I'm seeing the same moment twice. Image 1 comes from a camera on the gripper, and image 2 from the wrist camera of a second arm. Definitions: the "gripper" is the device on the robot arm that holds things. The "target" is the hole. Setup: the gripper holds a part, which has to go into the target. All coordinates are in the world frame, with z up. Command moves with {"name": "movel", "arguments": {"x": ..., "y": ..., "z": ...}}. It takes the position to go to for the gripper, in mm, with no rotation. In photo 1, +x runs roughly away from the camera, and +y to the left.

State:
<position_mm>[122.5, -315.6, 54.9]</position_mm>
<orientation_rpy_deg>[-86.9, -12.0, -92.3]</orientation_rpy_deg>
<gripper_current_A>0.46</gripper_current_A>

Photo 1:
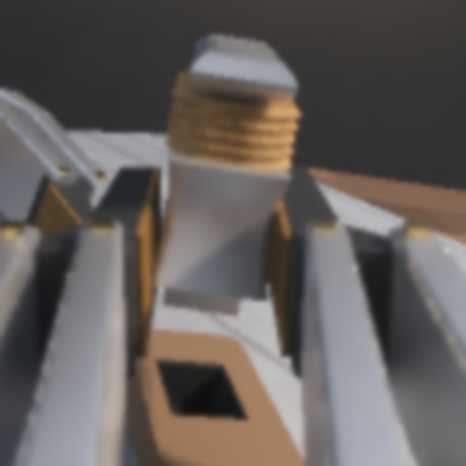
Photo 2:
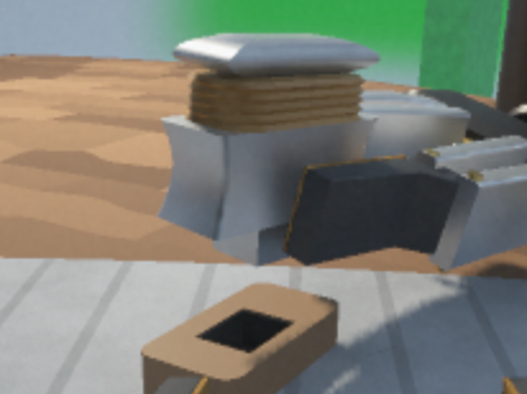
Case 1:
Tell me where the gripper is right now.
[122.5, -315.6, 54.9]
